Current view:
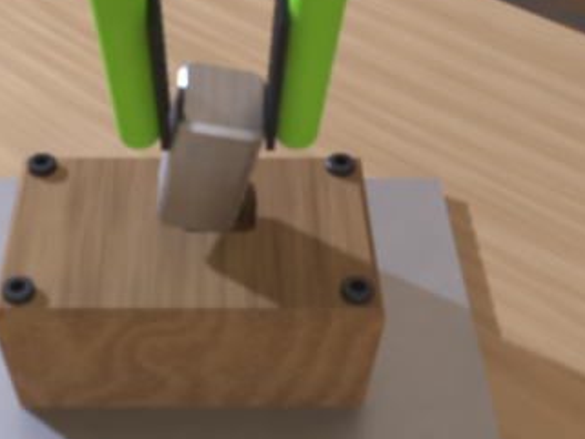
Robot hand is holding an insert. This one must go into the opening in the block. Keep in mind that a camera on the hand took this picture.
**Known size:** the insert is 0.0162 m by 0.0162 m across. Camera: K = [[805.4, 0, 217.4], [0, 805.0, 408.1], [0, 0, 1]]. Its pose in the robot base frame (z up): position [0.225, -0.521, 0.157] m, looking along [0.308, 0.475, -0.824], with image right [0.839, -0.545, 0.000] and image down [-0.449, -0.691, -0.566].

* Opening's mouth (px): [218, 204]
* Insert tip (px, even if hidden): [195, 201]
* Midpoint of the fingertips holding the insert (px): [217, 127]
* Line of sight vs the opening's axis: 49°
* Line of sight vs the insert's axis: 39°
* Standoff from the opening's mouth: 5 mm
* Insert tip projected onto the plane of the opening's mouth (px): [195, 219]
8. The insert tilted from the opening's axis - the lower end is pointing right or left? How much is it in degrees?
Left, 11°
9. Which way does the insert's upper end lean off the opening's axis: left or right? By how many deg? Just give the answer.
Right, 11°
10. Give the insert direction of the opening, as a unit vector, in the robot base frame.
[0.00, 0.00, -1.00]
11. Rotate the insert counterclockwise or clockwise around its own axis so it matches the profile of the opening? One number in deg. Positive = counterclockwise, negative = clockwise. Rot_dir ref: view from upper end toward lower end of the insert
0
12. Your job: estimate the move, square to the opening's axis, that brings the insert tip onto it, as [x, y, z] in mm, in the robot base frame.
[6.5, 1.1, 0.0]
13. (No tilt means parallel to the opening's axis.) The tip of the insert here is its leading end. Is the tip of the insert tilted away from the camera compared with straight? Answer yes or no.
yes
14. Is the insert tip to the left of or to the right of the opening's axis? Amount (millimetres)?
Left, 5 mm
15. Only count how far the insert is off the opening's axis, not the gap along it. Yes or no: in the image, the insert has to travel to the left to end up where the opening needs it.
No
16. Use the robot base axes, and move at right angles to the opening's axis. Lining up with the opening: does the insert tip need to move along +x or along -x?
+x
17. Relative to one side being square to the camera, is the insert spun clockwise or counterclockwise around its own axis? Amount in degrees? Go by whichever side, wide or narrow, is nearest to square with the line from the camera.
Counterclockwise, 11°
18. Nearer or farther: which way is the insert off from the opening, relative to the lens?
Nearer
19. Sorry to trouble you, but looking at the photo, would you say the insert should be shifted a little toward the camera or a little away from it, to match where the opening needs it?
away
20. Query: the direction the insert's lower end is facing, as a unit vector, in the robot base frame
[-0.07, 0.26, -0.96]
